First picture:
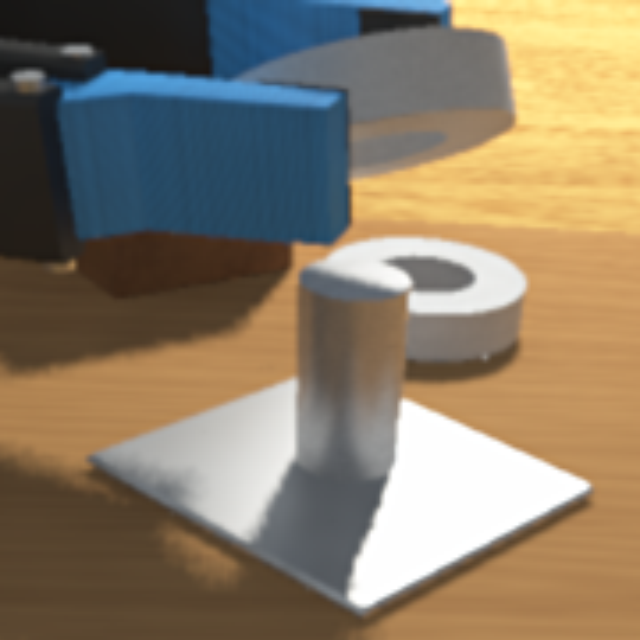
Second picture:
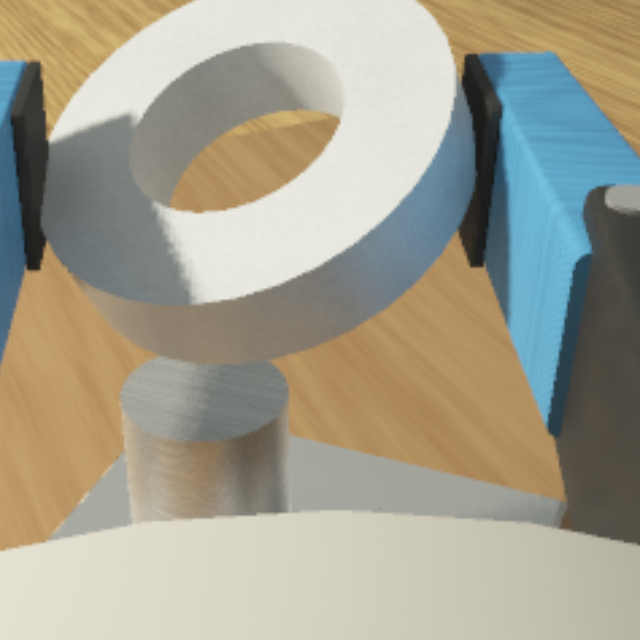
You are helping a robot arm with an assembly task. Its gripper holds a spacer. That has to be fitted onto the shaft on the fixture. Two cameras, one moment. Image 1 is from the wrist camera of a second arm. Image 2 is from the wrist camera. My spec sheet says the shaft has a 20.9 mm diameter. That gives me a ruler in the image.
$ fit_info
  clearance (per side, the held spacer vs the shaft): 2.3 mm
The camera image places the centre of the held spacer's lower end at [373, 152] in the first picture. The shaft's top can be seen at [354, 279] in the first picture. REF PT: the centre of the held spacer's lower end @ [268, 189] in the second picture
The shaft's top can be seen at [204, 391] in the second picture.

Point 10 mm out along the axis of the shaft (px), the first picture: [356, 223]
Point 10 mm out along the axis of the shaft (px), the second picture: [200, 322]
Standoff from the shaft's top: 24.8 mm
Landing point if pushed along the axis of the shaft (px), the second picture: [272, 366]
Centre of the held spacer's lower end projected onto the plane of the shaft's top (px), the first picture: [365, 300]
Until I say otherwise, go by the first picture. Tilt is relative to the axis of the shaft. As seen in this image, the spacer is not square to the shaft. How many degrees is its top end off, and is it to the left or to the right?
14 degrees, to the left
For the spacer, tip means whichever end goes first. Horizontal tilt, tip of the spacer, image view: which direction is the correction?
Left
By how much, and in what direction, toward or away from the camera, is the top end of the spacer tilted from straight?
25° away from the camera
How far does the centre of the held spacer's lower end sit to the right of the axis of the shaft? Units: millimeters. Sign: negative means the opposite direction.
2.3
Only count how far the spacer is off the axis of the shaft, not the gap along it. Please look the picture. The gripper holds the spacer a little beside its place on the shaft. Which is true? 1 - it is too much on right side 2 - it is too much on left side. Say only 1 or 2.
1
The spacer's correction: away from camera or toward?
Away from the camera.
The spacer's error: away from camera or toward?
Toward the camera.
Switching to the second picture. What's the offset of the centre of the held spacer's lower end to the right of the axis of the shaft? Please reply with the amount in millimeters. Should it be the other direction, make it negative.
8.7
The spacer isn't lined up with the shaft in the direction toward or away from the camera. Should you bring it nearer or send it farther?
Nearer
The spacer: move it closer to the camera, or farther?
Closer
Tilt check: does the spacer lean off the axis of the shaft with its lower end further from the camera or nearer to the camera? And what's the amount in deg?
Further, 22 degrees
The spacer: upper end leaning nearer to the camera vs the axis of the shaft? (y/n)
Yes
